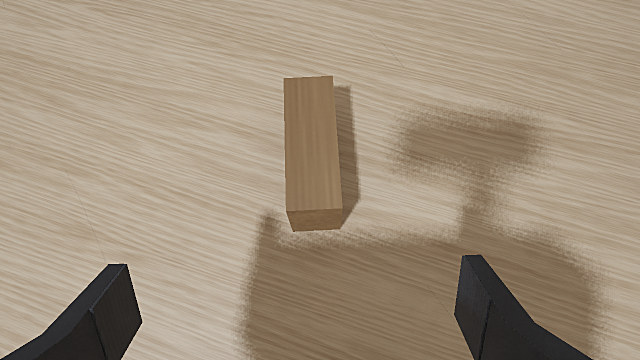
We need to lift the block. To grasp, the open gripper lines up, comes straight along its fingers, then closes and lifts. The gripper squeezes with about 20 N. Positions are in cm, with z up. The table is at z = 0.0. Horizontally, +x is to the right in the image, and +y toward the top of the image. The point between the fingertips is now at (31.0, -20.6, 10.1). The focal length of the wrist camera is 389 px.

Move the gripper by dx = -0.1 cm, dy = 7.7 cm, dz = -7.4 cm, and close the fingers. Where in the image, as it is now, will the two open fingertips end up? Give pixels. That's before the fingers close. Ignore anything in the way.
(216, 167) and (398, 162)

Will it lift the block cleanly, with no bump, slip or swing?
Yes

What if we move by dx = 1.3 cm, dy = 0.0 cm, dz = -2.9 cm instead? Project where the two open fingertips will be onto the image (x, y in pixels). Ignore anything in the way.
(202, 301) and (468, 294)

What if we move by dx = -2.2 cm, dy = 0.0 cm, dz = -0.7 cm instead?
(81, 295) and (387, 288)

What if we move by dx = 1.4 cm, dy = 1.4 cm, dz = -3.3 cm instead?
(209, 266) and (461, 260)
